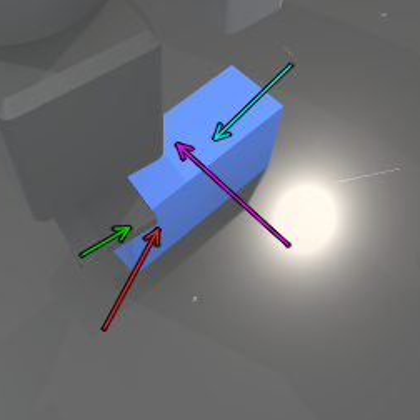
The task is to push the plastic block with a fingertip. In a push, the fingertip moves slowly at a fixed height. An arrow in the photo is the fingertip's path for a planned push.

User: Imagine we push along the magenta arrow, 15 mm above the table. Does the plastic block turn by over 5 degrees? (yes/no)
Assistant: yes
